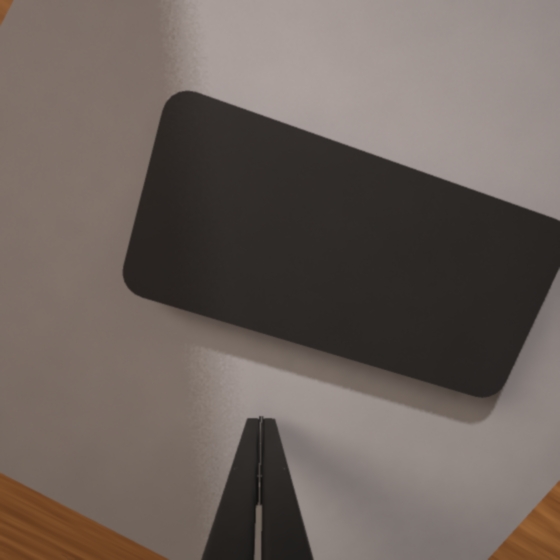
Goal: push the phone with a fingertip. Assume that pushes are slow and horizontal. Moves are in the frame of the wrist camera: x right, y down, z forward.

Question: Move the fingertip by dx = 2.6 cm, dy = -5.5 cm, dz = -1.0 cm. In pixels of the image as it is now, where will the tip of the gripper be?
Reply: [330, 287]

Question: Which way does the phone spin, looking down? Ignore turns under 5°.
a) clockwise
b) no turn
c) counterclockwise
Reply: b

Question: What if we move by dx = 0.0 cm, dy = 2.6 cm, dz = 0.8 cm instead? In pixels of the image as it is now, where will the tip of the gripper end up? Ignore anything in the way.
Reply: [261, 484]

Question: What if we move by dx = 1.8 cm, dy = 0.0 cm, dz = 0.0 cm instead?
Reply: [307, 427]
